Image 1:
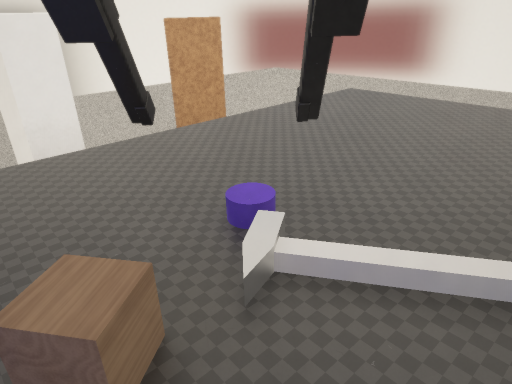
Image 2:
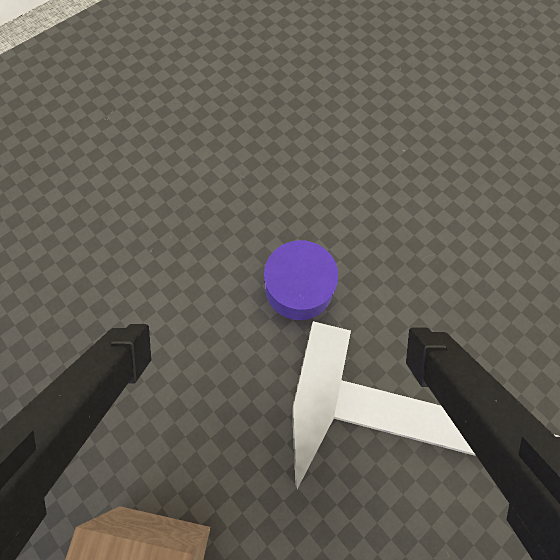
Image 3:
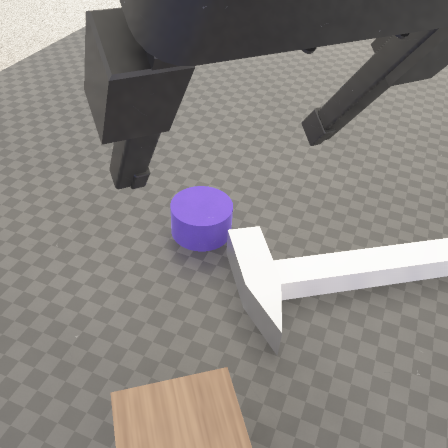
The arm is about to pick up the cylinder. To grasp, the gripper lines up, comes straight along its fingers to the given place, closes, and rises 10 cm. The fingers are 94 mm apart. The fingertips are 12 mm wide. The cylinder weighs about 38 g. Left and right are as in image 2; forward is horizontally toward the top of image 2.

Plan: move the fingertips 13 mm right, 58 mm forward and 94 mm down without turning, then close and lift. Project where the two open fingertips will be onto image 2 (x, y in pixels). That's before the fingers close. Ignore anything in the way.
[224, 282] and [373, 284]

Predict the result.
It's held firmly, and lifts cleanly.

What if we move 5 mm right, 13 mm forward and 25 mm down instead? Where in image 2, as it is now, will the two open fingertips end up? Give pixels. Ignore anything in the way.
[181, 324] and [397, 326]

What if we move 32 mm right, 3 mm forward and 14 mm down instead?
[241, 341] and [475, 344]

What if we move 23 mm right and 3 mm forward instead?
[214, 334] and [469, 338]

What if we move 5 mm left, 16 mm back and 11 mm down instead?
[140, 392] and [389, 395]

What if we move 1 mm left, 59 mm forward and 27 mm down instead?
[179, 232] and [375, 234]

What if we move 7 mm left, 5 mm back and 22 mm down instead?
[149, 364] and [376, 367]

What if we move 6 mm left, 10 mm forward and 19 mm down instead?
[151, 328] and [376, 331]

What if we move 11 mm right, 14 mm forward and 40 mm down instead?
[202, 331] and [402, 333]
